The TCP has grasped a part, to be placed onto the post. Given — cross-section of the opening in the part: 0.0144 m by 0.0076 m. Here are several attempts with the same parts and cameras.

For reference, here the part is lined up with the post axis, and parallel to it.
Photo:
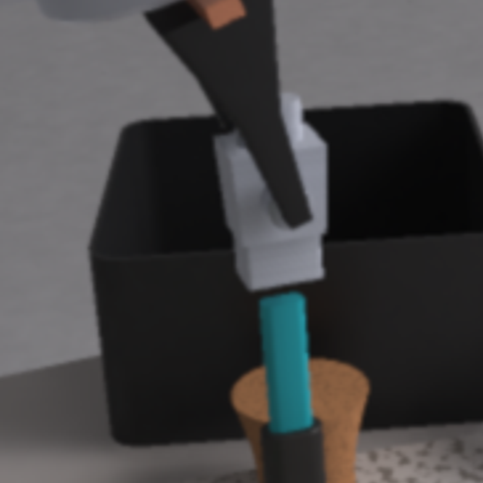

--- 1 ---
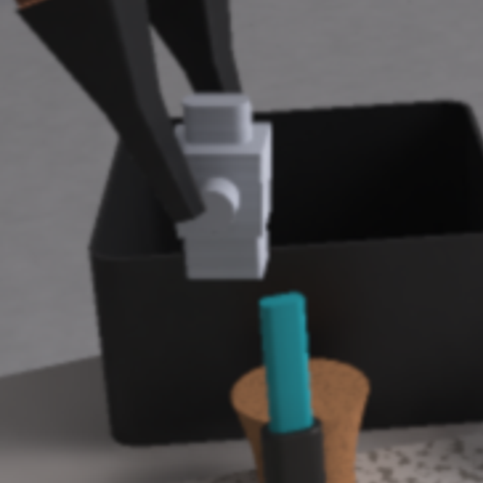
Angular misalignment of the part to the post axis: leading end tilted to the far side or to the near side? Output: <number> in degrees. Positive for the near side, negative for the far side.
-4
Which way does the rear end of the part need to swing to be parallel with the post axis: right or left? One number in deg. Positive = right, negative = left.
-1
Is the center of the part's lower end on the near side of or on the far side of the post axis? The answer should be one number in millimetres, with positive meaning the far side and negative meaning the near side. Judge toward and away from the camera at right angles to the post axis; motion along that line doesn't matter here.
9.2
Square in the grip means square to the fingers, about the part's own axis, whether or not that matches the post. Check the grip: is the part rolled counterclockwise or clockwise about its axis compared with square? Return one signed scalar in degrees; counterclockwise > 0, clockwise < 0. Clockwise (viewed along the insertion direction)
16
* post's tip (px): (281, 299)
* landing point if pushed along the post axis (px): (230, 292)
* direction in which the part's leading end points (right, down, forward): [0.03, 0.91, 0.42]

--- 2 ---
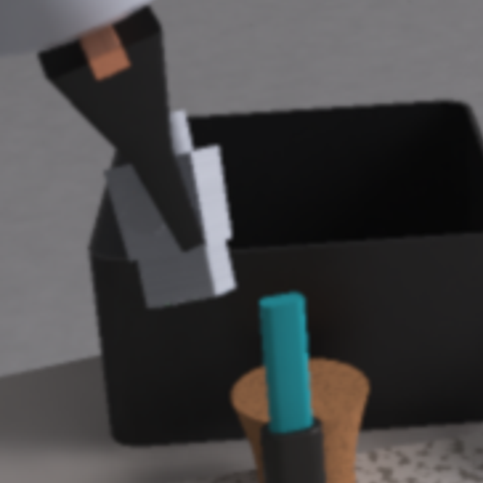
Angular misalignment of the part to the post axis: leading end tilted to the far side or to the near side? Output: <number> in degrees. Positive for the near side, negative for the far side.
19
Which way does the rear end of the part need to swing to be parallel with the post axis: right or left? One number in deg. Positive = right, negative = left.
7
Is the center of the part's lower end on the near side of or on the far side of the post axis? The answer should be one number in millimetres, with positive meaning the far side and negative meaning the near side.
-4.5
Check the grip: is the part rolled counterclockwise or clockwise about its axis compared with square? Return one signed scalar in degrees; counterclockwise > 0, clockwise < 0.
-30
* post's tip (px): (281, 299)
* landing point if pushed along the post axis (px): (193, 314)
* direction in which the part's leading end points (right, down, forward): [0.21, 0.98, 0.04]

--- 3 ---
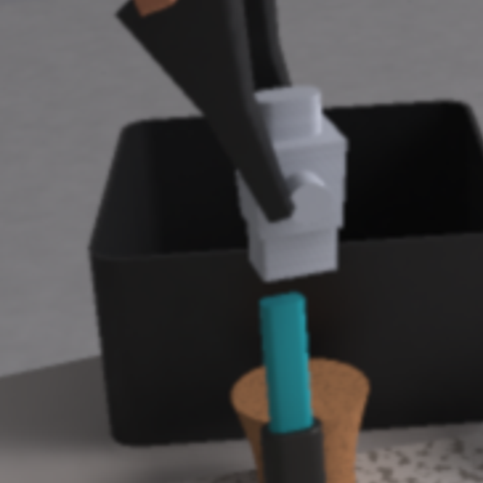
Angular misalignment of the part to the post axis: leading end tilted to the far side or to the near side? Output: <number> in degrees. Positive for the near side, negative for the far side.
-4
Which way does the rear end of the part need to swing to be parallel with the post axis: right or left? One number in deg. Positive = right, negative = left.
-2
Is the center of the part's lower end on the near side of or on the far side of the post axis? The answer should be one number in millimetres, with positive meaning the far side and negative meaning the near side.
1.4
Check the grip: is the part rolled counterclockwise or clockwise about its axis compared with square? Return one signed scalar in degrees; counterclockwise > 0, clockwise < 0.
25
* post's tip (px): (281, 299)
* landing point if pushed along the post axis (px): (295, 296)
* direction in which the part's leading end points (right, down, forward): [0.02, 0.91, 0.41]

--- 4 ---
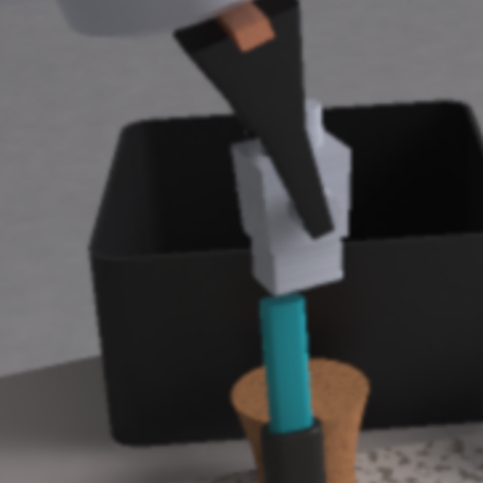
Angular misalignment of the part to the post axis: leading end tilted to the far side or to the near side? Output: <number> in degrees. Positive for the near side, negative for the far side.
-3
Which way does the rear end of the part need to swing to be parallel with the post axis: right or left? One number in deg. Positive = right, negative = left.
-1
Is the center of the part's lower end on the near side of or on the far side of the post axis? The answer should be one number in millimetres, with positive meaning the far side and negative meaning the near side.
3.0
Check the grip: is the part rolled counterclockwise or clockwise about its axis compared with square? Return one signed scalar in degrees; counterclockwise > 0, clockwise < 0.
9
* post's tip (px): (281, 299)
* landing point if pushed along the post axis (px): (299, 294)
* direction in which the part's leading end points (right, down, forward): [0.03, 0.92, 0.40]

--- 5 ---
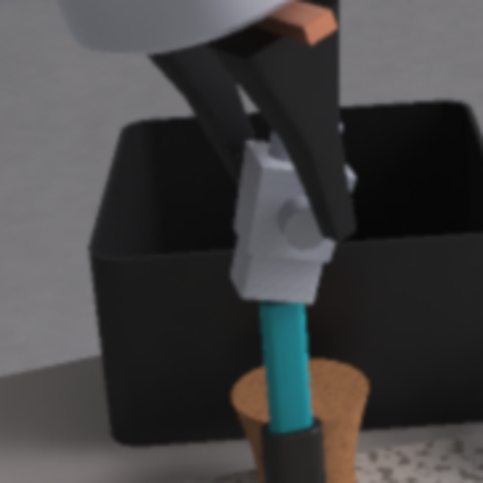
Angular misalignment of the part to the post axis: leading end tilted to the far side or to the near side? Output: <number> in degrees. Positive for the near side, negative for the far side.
1
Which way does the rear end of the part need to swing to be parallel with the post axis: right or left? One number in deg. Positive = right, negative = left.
-16
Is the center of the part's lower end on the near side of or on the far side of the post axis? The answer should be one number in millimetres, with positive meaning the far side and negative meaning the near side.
-0.7
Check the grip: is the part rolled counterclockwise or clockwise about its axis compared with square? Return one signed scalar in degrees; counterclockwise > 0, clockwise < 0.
-19
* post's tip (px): (281, 299)
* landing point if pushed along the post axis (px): (272, 301)
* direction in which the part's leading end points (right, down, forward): [-0.22, 0.92, 0.31]

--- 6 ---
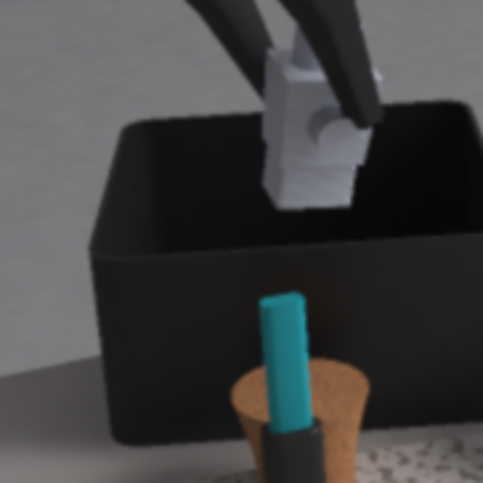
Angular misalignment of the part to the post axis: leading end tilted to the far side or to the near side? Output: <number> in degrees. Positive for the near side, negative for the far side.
-8
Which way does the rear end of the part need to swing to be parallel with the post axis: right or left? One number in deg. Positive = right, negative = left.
-11
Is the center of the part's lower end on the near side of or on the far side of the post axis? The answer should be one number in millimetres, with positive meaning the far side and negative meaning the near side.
3.1
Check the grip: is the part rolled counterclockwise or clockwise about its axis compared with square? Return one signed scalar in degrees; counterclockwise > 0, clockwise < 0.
-18
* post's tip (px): (281, 299)
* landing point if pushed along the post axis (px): (312, 293)
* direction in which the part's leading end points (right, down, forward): [-0.14, 0.88, 0.46]

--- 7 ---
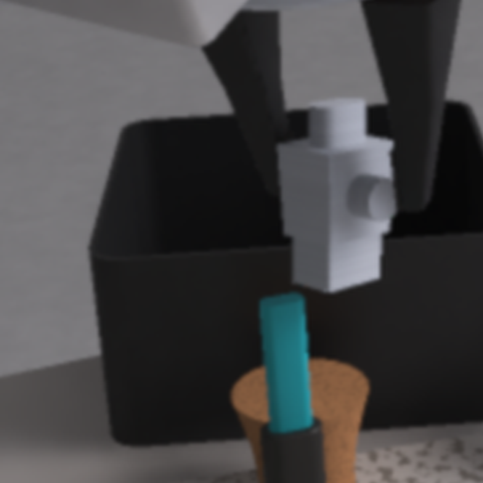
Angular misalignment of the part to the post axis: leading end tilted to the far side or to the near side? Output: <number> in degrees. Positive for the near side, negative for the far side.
8
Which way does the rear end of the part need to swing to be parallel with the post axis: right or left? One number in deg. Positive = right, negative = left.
-4
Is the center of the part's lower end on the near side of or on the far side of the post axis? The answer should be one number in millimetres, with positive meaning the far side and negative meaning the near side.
4.1
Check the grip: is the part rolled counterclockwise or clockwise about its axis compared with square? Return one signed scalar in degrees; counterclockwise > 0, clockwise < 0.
-20
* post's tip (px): (281, 299)
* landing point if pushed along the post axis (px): (337, 290)
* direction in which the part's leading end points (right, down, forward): [-0.01, 0.98, 0.22]
